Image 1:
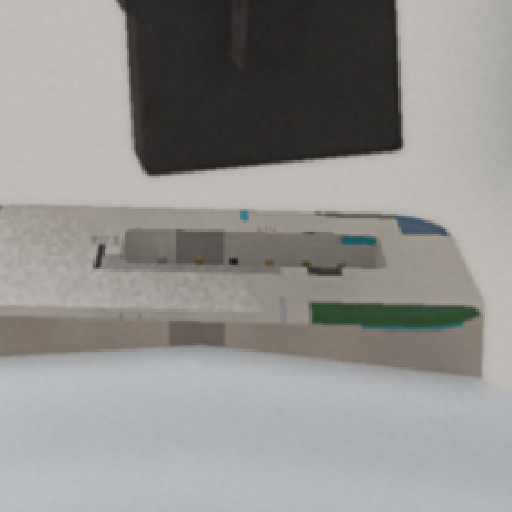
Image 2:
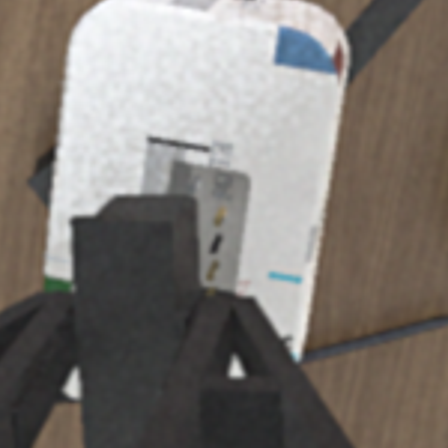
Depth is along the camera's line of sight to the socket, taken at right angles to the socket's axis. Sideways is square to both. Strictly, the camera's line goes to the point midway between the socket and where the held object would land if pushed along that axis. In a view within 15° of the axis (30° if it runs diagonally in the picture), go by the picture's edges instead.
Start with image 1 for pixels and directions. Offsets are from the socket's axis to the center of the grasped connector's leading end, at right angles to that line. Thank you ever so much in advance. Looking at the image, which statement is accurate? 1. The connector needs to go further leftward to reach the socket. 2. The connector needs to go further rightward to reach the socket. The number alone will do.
1

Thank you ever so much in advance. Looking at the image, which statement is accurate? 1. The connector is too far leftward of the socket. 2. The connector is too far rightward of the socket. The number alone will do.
2

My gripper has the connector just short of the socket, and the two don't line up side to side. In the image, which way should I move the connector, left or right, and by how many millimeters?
Left, 0.9 mm

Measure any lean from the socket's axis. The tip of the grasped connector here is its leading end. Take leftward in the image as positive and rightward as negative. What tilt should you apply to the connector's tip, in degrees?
5°

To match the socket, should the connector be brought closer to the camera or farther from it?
Farther

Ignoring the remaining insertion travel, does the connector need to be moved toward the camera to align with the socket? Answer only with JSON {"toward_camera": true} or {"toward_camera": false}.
{"toward_camera": false}
